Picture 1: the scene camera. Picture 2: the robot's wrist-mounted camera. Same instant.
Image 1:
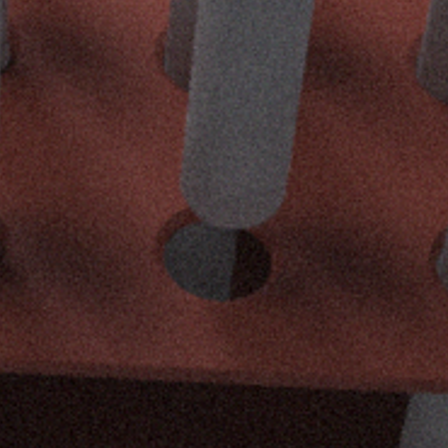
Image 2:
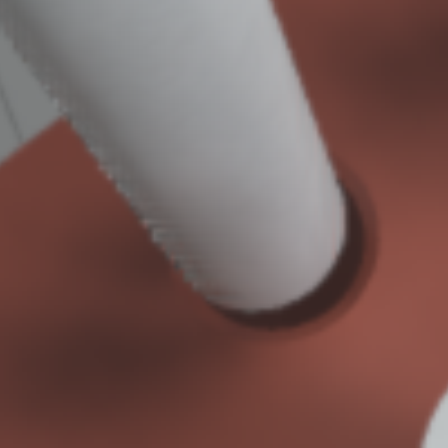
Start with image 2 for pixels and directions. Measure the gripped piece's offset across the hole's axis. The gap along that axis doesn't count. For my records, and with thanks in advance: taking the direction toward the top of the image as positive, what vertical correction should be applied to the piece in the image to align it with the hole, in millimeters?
+1.1 mm
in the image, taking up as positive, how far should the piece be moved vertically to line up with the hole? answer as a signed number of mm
+1.1 mm
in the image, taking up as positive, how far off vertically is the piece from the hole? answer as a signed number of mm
-1.1 mm
